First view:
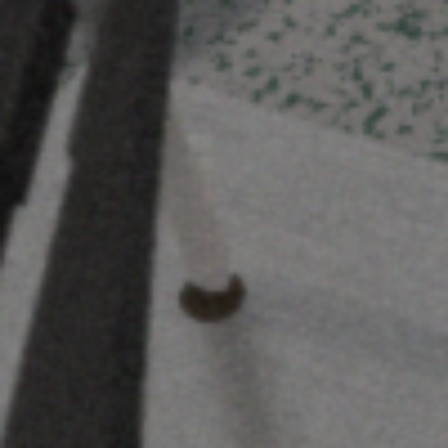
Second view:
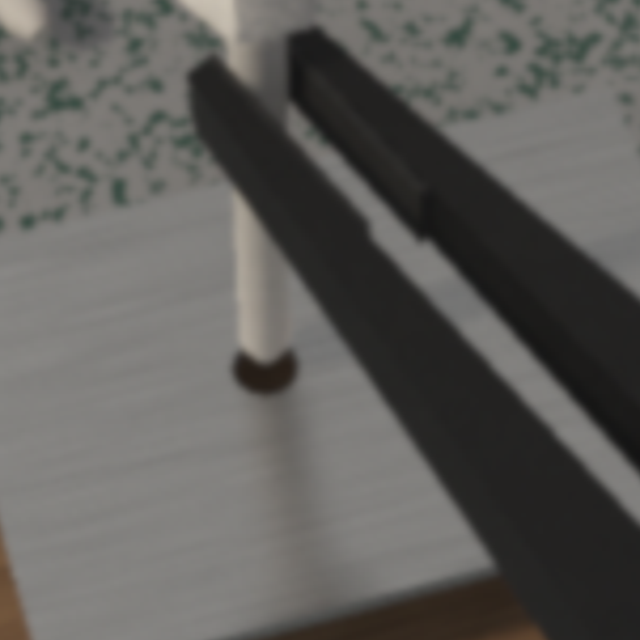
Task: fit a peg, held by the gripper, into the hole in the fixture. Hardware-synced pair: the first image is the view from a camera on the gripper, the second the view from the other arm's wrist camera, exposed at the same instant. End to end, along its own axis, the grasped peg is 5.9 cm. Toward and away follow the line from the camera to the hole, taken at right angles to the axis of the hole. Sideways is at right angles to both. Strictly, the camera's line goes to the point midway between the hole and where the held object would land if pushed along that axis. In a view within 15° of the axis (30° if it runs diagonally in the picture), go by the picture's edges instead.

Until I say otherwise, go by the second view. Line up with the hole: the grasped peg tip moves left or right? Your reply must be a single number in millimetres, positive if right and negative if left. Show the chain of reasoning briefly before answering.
Lower end at (266, 351), hole at (265, 367)
Gap along the axis ≈ 1.2 mm
Pushed straight in, it lands at (267, 360)
Its miss has a component of 2.1 px right
Scale that way ≈ 12.16 px/mm
Offset = 2.1 / 12.16 = 0.2 mm
So: -0.2

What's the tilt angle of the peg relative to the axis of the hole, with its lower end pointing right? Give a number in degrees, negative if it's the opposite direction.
-2

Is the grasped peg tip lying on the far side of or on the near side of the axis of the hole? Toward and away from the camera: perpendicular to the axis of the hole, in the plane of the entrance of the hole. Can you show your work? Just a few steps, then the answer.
The second view: lower end at (266, 351), hole at (265, 367)
The first view: lower end at (216, 281), hole at (212, 295)
Let g be the gap along the axis, d the offset away from the second view's camera, and s the offset to the right in the second view
s ≈ 0.2 mm
In the second view it looks 1.3 mm out along the axis: 0.58 g + 0.82 d = 1.3
In the first view it looks 0.7 mm across the axis (right is positive): 0.82 d + 0.58 s = 0.7
Solving: g = 1.2 mm, d = 0.7 mm
So: far side

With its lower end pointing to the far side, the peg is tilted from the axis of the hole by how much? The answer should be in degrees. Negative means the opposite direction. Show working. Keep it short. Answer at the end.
If it were straight, the peg would be seen about 35° from end-on
It's seen about 31° from end-on
Its rear end leans 35 - 31 = 4° to the near side, so its lower end points to the far side
So: 4
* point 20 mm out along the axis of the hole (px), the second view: (250, 219)
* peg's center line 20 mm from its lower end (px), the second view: (262, 219)
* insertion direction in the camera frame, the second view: [0.01, 0.54, 0.84]
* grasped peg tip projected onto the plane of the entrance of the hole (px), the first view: (219, 290)
